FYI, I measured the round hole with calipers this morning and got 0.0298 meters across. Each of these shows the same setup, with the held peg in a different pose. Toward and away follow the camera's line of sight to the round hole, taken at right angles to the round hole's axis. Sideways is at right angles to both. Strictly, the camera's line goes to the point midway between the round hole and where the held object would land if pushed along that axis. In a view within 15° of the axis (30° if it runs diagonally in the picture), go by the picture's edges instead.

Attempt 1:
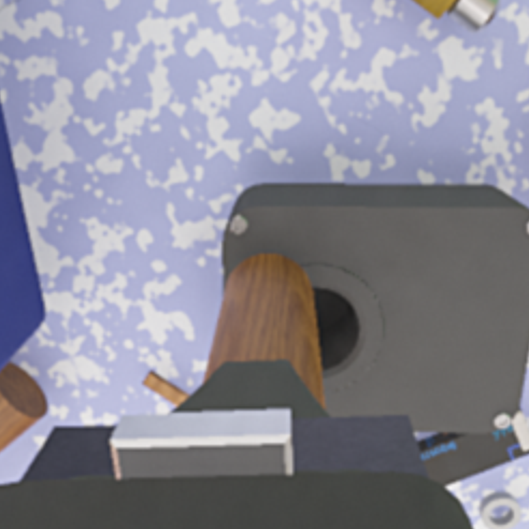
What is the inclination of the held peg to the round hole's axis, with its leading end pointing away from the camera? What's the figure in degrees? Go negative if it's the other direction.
-1

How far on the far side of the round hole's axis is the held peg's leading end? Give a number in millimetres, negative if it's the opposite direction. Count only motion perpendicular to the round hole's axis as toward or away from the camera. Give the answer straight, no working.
-12.6
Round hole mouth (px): [315, 332]
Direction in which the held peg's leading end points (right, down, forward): [0.07, -0.47, 0.88]

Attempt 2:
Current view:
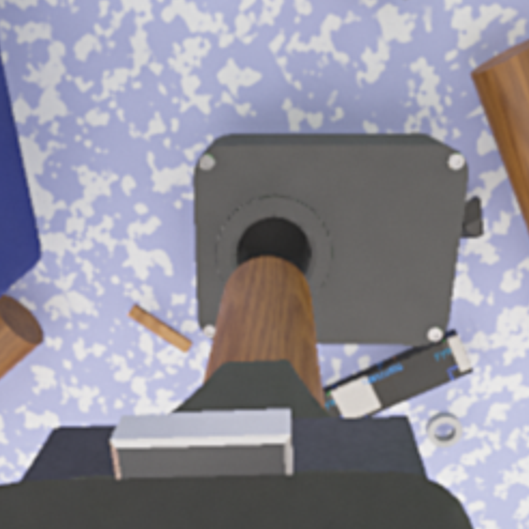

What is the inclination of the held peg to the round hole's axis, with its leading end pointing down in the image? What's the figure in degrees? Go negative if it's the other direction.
0

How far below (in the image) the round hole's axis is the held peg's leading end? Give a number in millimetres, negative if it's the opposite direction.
1.5
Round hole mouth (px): [273, 256]
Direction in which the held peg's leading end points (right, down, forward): [0.07, -0.46, 0.89]

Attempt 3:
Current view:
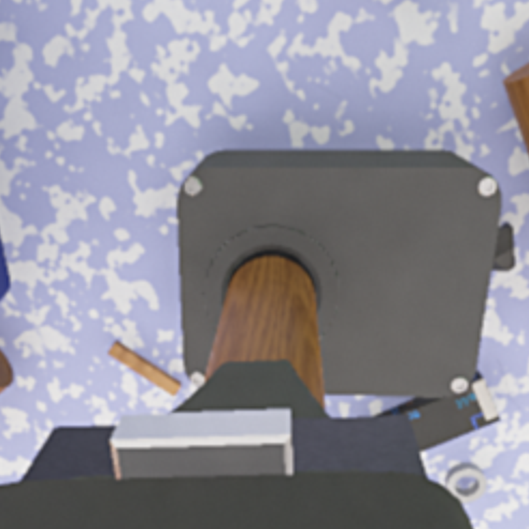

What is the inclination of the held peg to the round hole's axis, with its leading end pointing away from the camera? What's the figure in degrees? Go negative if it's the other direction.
0

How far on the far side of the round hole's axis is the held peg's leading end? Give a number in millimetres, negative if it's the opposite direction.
0.0
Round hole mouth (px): [271, 295]
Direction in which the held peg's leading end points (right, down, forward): [0.08, -0.46, 0.89]

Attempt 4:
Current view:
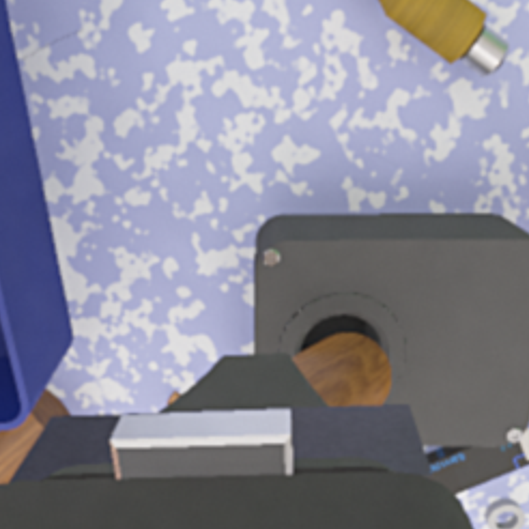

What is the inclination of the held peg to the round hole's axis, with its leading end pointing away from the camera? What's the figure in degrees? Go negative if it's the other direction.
18

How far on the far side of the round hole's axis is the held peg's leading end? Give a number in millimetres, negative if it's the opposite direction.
-0.1
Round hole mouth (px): [341, 356]
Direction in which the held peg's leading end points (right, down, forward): [0.33, -0.23, 0.92]

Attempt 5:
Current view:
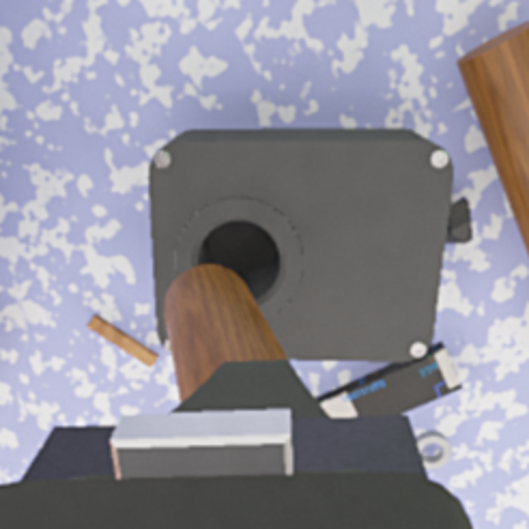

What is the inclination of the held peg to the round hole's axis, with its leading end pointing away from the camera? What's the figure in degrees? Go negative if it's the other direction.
4

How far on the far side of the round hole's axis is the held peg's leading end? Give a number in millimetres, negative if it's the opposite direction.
10.0
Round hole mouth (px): [238, 264]
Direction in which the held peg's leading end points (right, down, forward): [-0.12, -0.43, 0.89]

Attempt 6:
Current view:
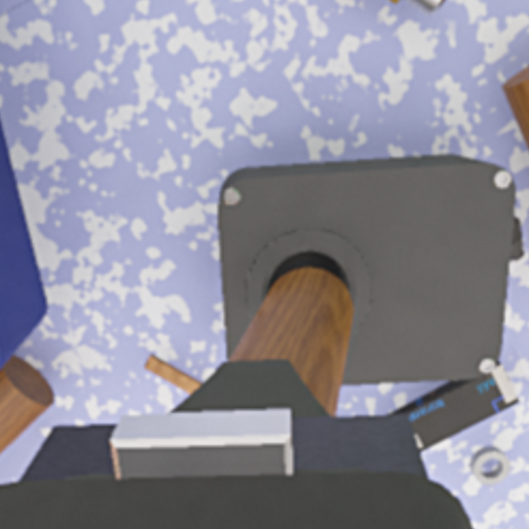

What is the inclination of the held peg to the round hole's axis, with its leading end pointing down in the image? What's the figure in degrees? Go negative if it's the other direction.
-1

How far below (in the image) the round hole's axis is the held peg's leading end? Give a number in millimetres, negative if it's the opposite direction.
-0.1
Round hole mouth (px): [308, 293]
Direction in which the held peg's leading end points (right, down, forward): [0.20, -0.42, 0.88]

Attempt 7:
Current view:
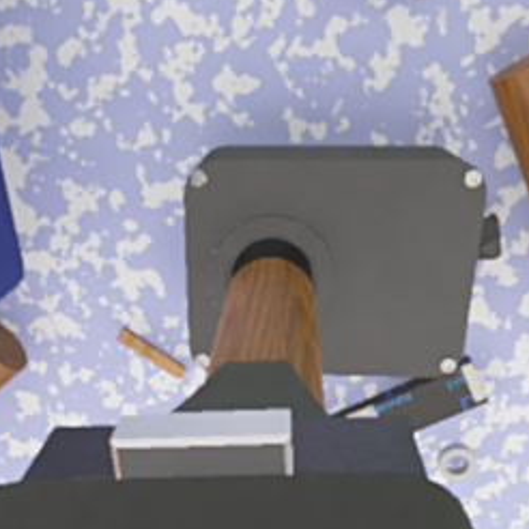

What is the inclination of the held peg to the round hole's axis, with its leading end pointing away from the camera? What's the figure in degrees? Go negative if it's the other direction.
0

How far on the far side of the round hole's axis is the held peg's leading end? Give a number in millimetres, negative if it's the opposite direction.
0.0
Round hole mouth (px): [271, 280]
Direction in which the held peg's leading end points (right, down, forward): [0.08, -0.45, 0.89]

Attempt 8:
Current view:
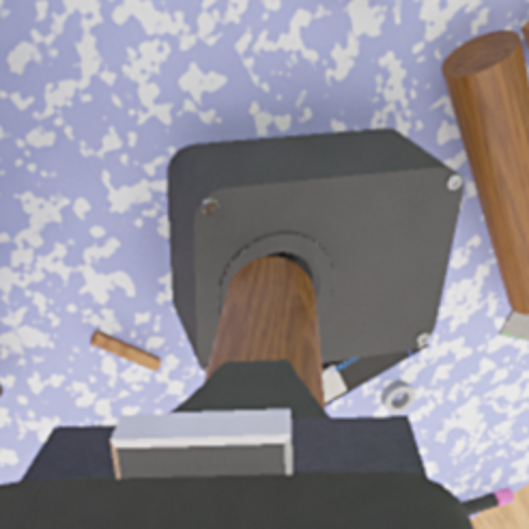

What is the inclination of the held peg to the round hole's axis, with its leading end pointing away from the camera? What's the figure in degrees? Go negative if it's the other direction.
21

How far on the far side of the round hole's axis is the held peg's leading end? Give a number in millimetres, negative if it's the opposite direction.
-19.4
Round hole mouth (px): [277, 291]
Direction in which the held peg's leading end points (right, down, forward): [0.08, -0.46, 0.89]
